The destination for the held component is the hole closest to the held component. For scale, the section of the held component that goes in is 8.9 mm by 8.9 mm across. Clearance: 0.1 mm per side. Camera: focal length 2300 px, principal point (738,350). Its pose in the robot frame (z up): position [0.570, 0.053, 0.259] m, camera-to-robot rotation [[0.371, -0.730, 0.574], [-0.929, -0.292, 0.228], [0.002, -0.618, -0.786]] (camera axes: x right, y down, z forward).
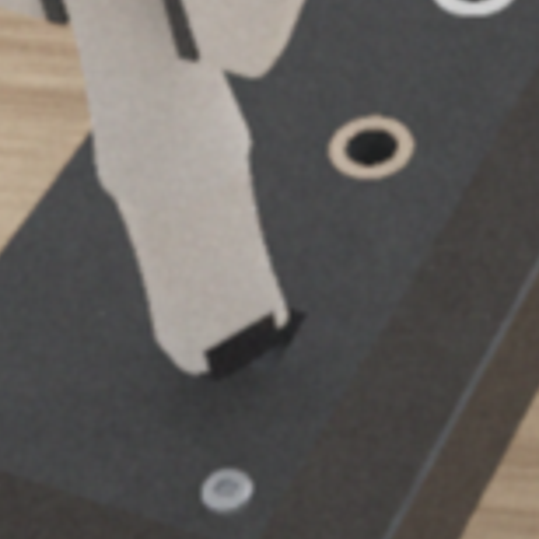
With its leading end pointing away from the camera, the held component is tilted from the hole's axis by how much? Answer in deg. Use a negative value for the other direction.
0
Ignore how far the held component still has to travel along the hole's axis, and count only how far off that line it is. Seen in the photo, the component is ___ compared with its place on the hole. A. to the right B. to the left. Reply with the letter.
B
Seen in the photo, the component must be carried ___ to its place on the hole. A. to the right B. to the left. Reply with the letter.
A
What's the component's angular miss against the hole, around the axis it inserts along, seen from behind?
30 degrees clockwise
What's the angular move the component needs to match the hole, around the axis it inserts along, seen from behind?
30 degrees counterclockwise
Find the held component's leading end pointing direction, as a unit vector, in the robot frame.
[0.00, 0.00, -1.00]
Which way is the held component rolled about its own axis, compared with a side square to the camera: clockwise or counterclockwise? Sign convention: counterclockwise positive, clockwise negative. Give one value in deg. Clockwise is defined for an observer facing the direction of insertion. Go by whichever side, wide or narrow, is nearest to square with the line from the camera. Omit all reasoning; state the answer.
20
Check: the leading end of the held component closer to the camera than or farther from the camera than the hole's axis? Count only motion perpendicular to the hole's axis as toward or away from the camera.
Closer
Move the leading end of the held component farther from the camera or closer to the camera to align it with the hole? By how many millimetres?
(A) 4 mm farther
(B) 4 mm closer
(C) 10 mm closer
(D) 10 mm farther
A
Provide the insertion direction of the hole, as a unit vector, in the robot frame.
[0.00, 0.00, -1.00]
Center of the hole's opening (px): (253,332)
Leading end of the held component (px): (230,356)
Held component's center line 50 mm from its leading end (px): (139,29)
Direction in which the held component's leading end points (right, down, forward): [0.00, 0.62, 0.79]
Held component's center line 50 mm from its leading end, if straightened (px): (139,29)
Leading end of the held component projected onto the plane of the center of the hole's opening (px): (233,365)
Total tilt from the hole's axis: 0 degrees
